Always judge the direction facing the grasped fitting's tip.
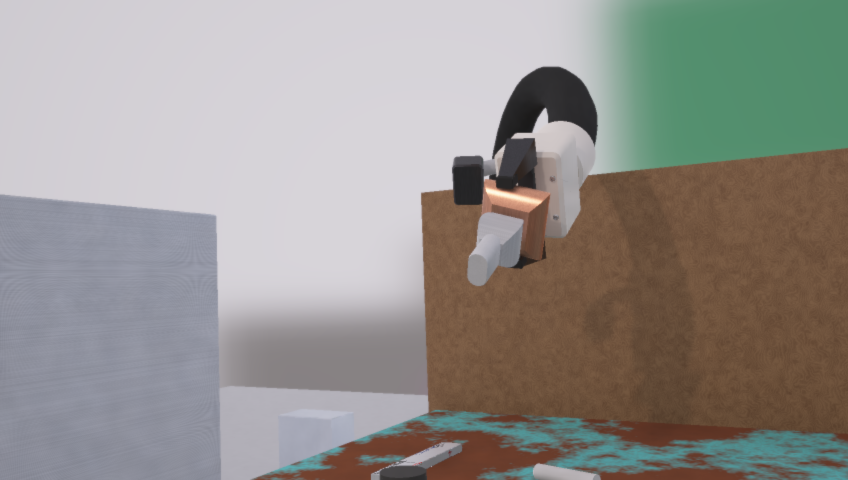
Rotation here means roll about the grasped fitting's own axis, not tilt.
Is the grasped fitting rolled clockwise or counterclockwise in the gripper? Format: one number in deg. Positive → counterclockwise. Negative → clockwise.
-12

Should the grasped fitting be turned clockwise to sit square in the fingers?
no
